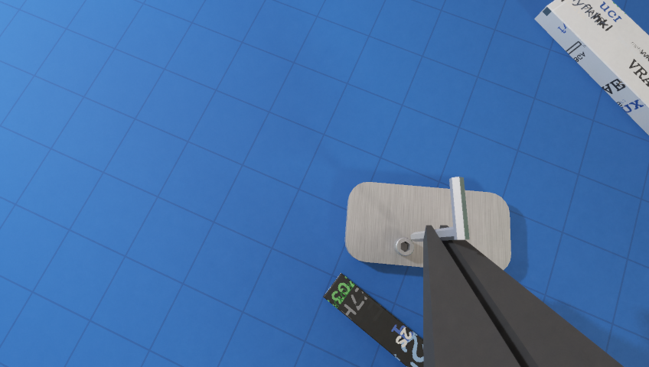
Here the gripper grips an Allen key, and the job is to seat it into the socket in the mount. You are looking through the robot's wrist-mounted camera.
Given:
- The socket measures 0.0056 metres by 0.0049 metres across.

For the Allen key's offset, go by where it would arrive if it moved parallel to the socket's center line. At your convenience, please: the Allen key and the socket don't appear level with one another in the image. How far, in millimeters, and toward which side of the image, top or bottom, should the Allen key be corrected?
Toward the bottom, 4.7 mm
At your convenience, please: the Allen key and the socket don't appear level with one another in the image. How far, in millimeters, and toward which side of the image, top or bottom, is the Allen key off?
Toward the top, 4.7 mm
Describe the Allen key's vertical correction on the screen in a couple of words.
Move it down
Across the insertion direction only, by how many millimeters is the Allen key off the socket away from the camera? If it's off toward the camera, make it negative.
+4.9 mm
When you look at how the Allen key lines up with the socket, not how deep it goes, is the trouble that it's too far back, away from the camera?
Yes
